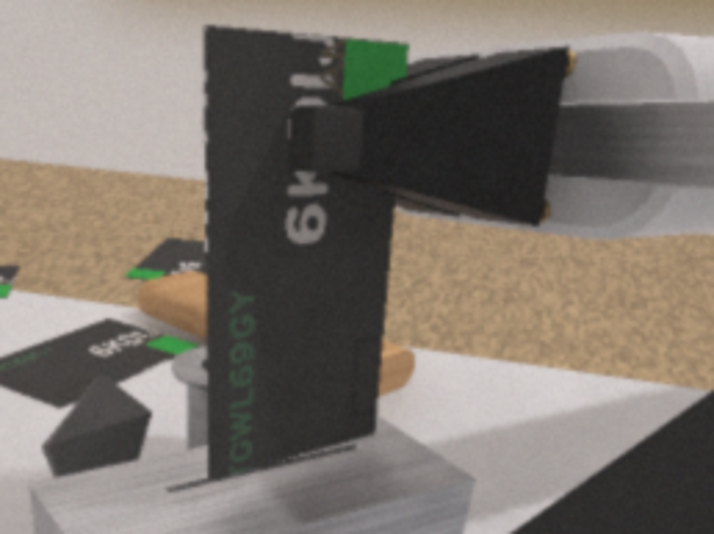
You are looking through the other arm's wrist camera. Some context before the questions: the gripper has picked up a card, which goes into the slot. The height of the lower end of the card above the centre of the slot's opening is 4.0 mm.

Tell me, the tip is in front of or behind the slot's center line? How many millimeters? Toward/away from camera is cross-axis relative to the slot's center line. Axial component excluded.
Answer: in front, 1 mm

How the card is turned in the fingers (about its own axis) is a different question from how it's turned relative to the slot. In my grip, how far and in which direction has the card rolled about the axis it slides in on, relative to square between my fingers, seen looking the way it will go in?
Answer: 9° counterclockwise

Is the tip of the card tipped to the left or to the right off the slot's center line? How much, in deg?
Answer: right, 2°

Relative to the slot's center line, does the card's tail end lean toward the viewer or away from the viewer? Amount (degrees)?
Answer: away, 8°

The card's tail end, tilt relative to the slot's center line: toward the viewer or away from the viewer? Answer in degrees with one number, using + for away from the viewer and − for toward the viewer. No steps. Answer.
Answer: +8

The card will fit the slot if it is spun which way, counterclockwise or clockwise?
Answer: clockwise

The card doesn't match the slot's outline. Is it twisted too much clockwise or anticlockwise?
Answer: anticlockwise

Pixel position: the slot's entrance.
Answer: (268, 466)

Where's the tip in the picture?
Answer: (297, 455)

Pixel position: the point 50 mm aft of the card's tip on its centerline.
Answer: (306, 234)

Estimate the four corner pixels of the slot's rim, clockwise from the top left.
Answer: (171, 487), (353, 445), (356, 447), (173, 490)

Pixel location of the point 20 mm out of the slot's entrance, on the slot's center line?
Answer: (273, 390)

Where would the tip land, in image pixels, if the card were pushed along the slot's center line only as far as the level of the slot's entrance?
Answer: (296, 470)

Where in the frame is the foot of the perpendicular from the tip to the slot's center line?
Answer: (269, 452)

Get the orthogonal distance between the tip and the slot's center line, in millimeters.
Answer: 7 mm
